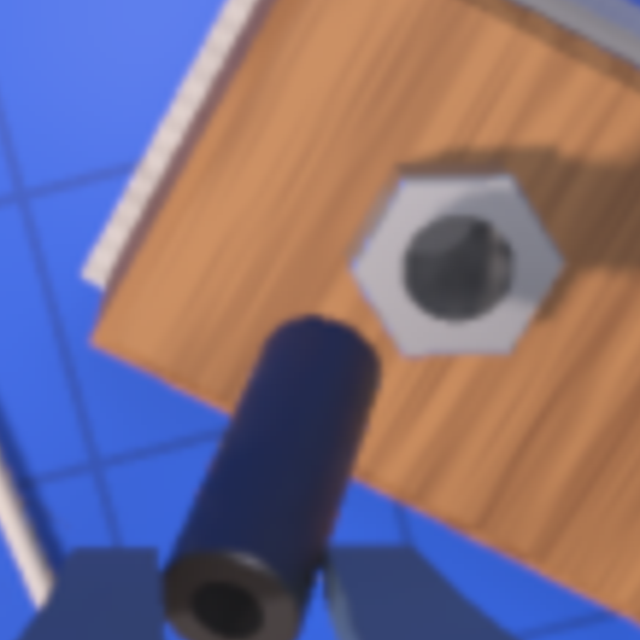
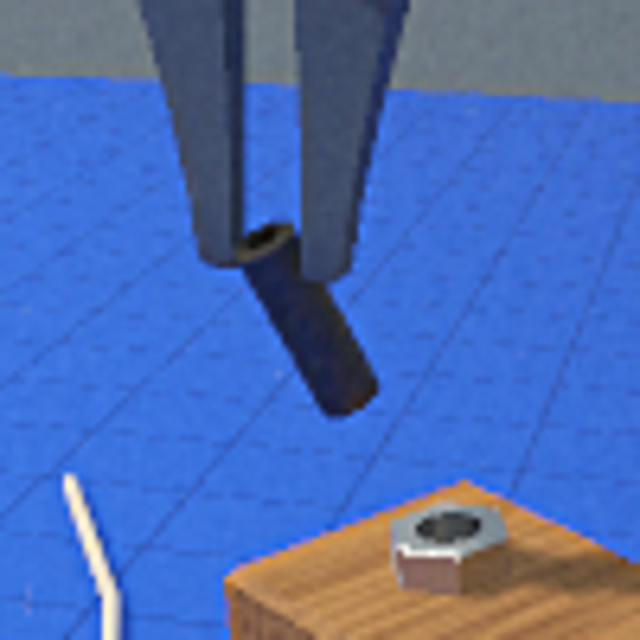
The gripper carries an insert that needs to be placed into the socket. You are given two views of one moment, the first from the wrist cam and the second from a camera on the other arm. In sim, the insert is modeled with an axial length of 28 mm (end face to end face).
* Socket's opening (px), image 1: (457, 268)
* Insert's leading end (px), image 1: (321, 367)
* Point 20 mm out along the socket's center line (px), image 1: (492, 338)
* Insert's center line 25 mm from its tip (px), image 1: (237, 584)
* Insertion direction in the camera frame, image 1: [0.07, -0.24, 0.97]
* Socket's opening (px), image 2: (448, 527)
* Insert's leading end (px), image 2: (350, 398)
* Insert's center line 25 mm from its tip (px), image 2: (271, 253)
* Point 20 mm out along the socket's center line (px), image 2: (439, 396)
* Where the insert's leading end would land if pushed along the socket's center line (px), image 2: (362, 524)
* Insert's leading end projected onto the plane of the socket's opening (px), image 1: (310, 296)
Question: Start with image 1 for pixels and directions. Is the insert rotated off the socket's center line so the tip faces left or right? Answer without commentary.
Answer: Right
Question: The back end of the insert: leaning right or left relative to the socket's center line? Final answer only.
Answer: Left
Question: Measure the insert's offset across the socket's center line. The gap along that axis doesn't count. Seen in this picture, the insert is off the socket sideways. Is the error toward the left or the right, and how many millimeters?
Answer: Toward the left, 13 mm
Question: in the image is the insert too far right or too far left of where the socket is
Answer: too far left
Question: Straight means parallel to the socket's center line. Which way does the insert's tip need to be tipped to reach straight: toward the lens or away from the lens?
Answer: Away from the lens, by 11°.
